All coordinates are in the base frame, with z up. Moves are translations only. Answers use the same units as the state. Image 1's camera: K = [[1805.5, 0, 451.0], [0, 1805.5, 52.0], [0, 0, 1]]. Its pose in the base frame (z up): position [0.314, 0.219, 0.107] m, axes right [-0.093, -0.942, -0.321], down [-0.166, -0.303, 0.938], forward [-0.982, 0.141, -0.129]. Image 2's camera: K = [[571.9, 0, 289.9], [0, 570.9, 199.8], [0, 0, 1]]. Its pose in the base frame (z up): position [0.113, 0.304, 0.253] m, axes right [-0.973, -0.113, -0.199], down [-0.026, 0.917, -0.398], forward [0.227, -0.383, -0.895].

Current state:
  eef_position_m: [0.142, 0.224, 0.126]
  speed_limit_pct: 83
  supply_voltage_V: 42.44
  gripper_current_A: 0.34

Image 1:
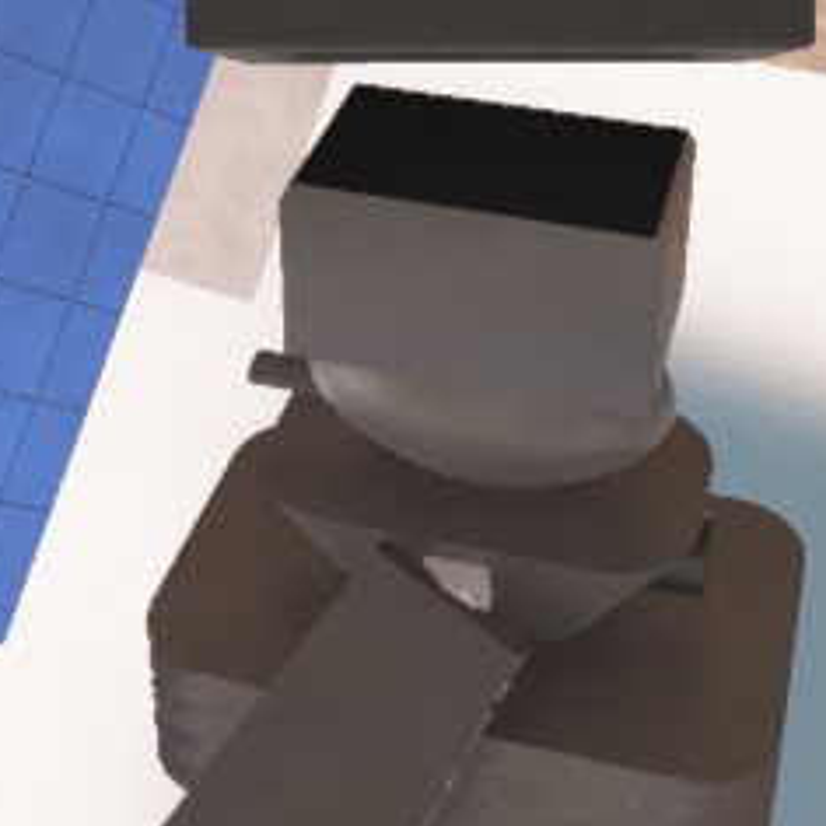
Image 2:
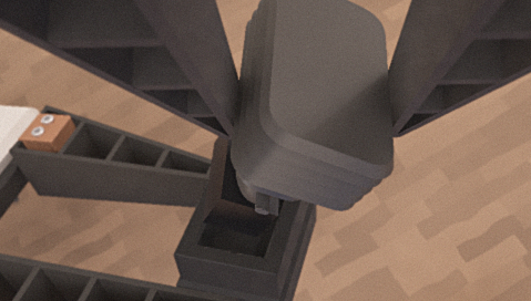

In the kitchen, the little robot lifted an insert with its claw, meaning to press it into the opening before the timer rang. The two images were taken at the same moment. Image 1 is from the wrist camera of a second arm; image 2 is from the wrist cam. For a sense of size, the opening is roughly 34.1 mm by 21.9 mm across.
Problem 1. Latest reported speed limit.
83%
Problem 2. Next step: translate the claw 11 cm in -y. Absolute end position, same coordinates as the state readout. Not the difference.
[0.142, 0.114, 0.126]
